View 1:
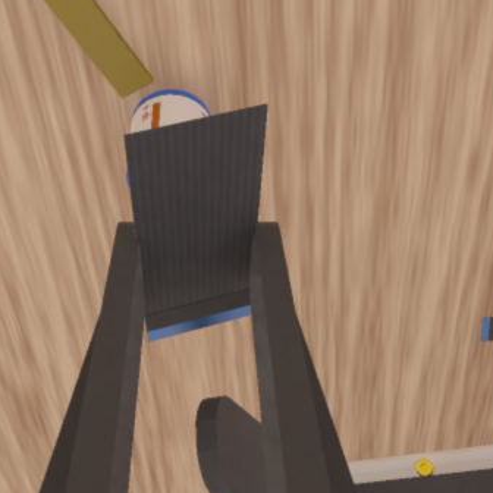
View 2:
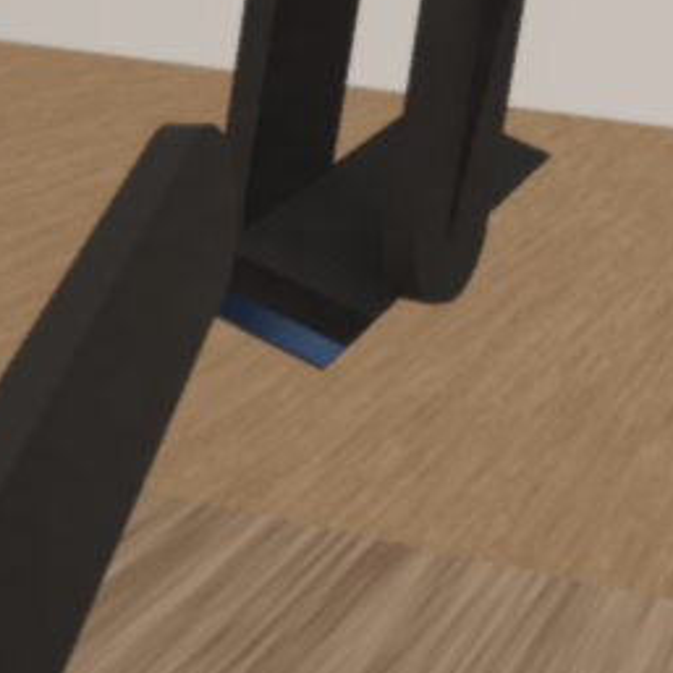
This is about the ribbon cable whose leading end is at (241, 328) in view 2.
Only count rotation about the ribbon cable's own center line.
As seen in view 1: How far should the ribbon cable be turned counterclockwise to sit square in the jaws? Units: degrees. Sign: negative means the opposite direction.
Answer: -16.3
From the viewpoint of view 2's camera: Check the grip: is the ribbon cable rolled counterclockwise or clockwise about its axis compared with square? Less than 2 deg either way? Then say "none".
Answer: Clockwise
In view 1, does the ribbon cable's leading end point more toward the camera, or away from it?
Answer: Away
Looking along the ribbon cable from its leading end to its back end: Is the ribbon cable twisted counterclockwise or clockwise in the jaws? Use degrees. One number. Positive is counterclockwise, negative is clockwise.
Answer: -16.3
